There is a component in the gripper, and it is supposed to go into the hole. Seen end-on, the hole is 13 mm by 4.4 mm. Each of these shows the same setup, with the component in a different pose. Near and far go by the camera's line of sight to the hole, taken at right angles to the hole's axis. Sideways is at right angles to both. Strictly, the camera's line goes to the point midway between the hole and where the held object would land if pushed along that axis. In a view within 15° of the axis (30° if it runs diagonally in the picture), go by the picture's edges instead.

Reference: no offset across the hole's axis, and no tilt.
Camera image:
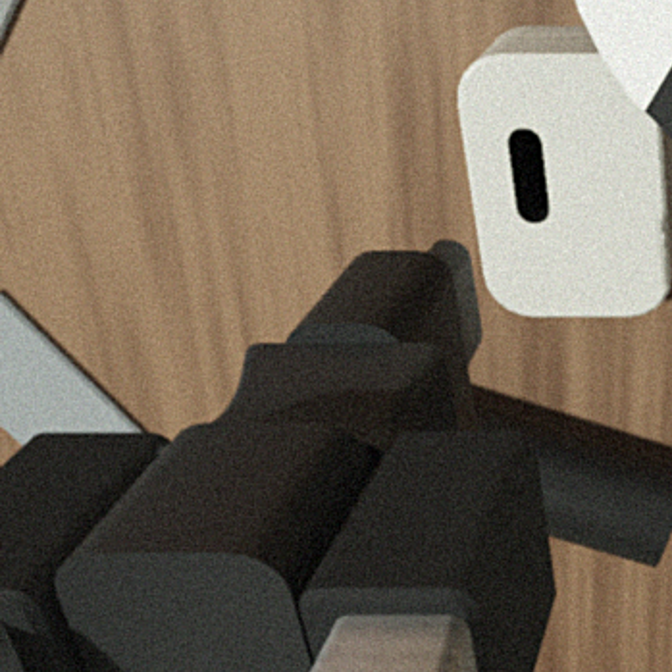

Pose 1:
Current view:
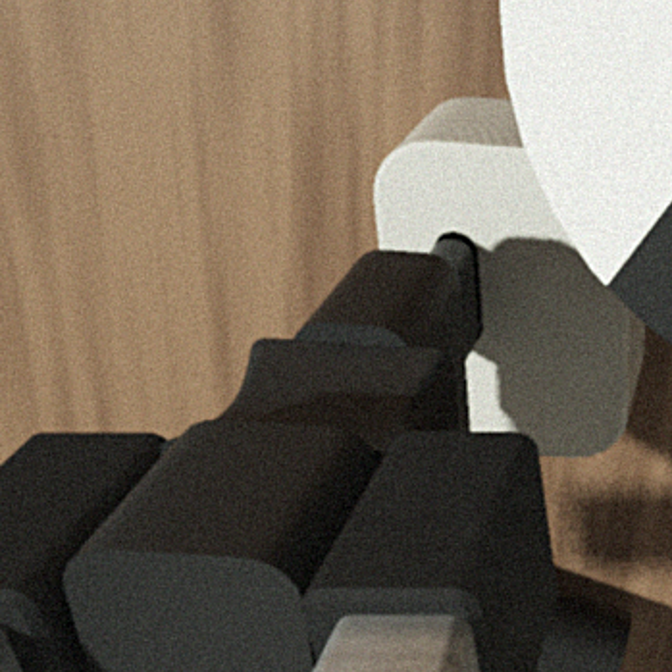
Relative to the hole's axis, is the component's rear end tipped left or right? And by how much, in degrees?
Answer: 0 degrees
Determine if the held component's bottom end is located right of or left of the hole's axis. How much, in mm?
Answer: 0 mm
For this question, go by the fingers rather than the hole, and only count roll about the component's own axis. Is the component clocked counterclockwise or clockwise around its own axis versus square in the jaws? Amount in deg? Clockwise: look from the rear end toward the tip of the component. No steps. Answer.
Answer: Clockwise, 5 degrees
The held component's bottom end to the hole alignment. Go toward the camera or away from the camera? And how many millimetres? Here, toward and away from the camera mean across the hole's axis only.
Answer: 0 mm

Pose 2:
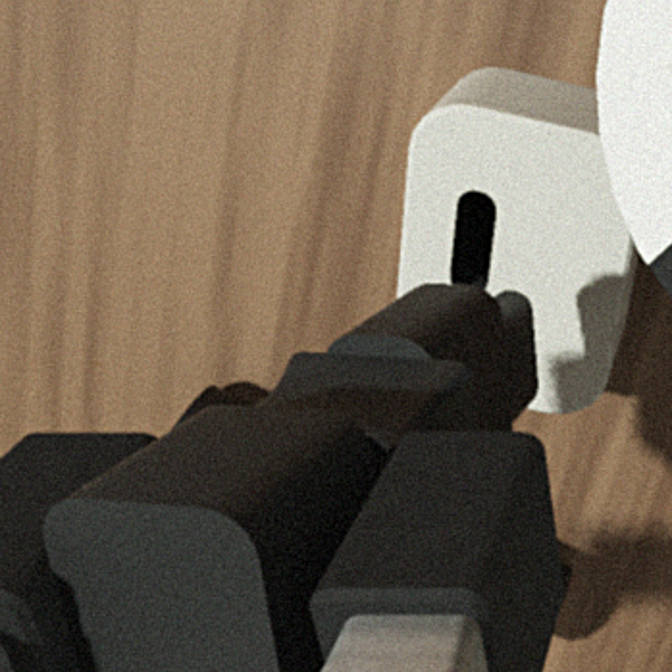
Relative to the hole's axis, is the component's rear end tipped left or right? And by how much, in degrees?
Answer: Left, 11 degrees
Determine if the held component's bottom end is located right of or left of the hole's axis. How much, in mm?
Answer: Right, 9 mm
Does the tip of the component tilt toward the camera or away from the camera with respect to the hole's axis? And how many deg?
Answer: Away, 3 degrees
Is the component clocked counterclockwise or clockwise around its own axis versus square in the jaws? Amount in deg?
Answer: Clockwise, 1 degree
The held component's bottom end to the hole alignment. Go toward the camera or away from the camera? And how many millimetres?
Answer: Toward, 1 mm

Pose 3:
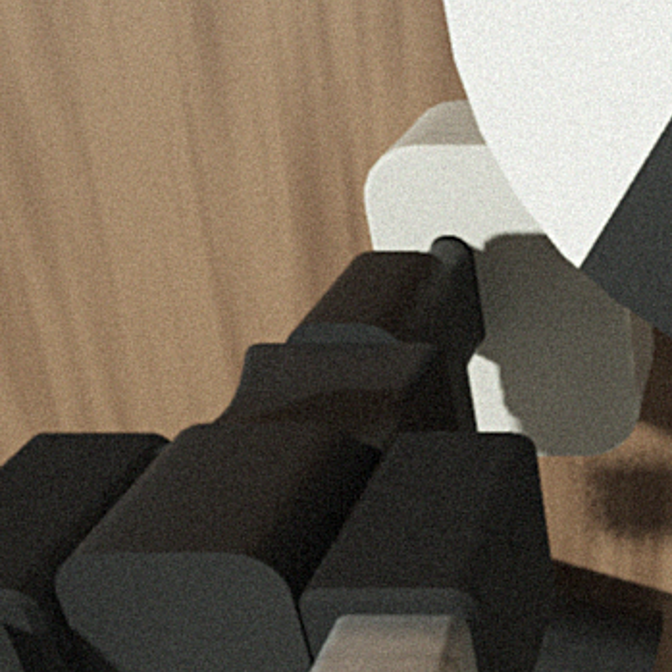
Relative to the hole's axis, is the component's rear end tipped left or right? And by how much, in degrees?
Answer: 0 degrees
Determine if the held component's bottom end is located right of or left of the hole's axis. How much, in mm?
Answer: 0 mm
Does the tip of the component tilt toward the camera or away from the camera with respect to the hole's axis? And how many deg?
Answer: 0 degrees
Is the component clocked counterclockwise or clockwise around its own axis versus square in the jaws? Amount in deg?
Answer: 0 degrees
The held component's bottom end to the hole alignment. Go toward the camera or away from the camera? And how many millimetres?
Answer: 0 mm

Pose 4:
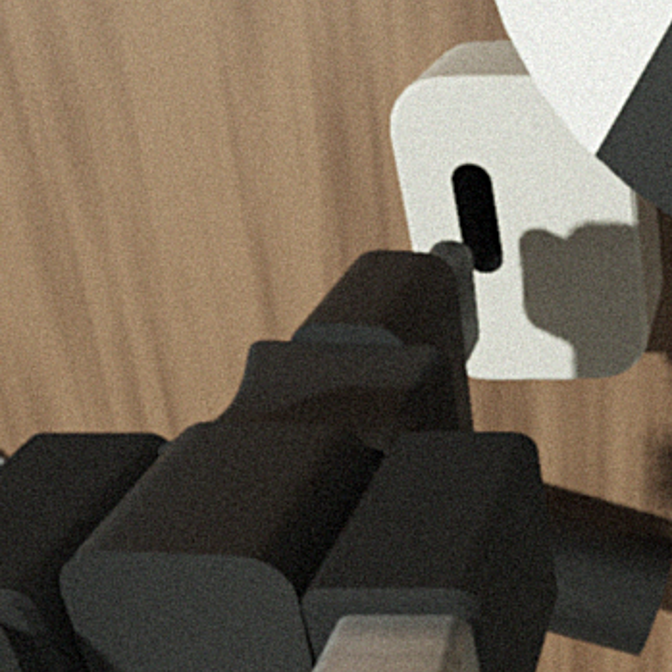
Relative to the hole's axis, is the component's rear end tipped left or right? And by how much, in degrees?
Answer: 0 degrees
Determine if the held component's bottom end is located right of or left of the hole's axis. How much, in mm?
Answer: 0 mm
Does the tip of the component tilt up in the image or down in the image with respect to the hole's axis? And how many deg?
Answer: 0 degrees
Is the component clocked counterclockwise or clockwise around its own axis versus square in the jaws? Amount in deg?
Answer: Clockwise, 3 degrees
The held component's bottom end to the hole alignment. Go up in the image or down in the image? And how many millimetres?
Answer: Up, 4 mm

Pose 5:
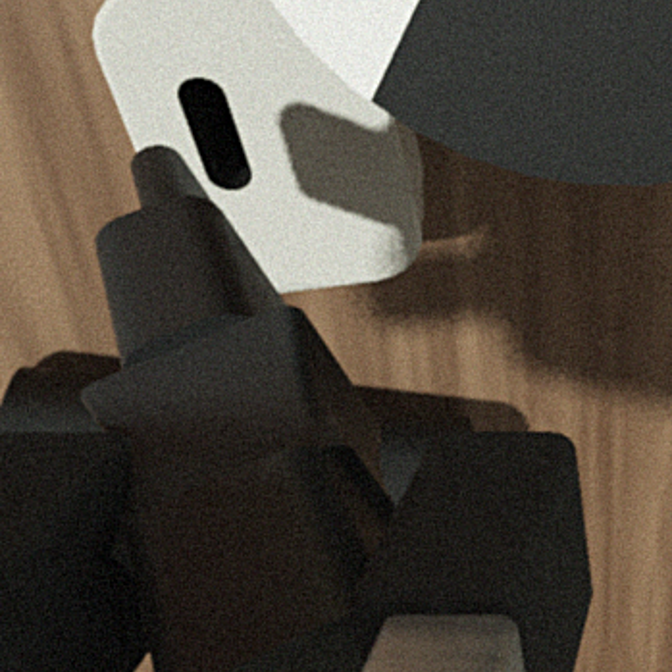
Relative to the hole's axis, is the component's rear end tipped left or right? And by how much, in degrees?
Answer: Right, 19 degrees
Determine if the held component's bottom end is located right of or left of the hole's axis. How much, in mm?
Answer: Left, 1 mm
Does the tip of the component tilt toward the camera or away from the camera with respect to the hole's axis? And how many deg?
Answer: Toward, 2 degrees
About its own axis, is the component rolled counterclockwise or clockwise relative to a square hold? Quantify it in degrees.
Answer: Counterclockwise, 3 degrees
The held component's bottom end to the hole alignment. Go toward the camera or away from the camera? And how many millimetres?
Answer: Away, 2 mm

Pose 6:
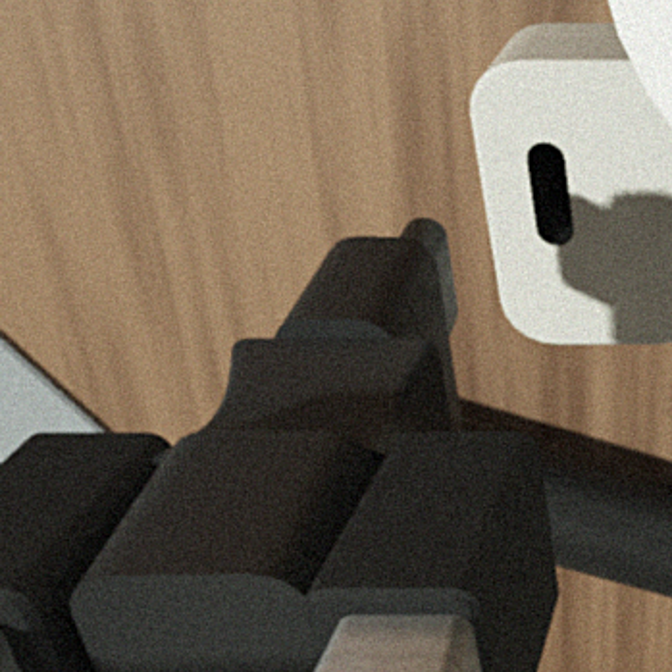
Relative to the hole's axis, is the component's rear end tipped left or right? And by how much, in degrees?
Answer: Right, 3 degrees
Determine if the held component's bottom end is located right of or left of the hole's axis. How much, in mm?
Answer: Left, 7 mm
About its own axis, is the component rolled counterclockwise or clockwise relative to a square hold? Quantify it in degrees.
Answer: Clockwise, 2 degrees

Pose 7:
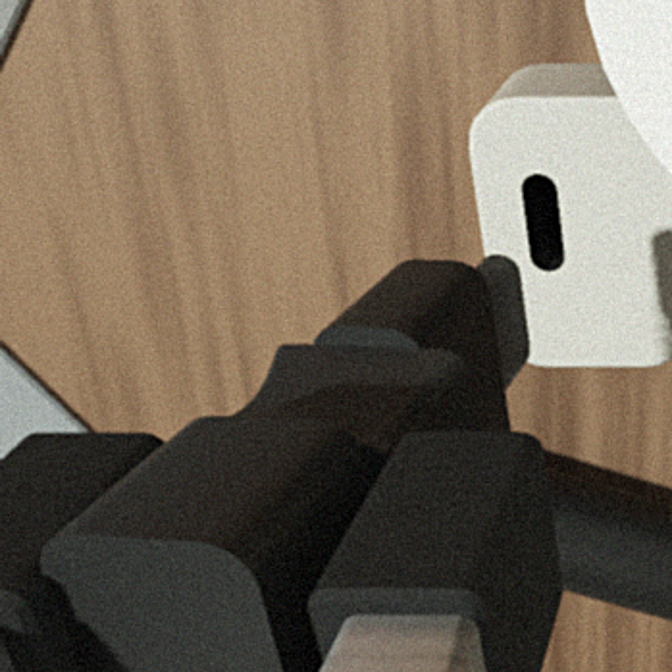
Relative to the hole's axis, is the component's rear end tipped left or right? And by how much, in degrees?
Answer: Left, 7 degrees
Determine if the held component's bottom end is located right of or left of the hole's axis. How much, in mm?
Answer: Right, 1 mm
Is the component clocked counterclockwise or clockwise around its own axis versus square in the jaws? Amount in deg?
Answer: Counterclockwise, 1 degree
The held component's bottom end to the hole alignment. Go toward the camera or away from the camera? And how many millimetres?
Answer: Away, 2 mm
